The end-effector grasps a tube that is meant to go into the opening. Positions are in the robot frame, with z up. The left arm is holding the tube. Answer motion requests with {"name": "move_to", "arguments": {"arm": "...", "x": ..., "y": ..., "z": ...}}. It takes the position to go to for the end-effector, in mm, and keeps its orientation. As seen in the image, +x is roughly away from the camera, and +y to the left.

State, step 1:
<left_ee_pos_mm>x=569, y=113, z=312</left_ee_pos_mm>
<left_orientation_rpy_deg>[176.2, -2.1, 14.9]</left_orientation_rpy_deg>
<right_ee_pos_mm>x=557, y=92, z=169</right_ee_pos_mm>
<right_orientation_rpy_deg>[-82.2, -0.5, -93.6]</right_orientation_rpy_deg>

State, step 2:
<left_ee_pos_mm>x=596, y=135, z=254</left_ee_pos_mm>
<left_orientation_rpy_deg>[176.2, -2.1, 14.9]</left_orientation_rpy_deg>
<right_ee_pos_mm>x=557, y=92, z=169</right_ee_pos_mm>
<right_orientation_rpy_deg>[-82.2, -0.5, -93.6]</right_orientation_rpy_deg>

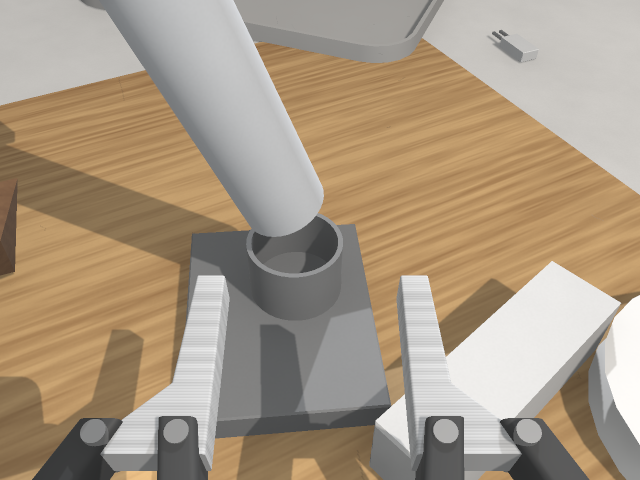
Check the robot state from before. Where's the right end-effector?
x=557, y=92, z=169

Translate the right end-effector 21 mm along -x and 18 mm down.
{"name": "move_to", "arguments": {"arm": "right", "x": 536, "y": 92, "z": 151}}

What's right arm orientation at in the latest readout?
[-82.2, -0.5, -93.6]

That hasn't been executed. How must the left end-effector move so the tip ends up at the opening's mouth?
{"name": "move_to", "arguments": {"arm": "left", "x": 597, "y": 132, "z": 237}}
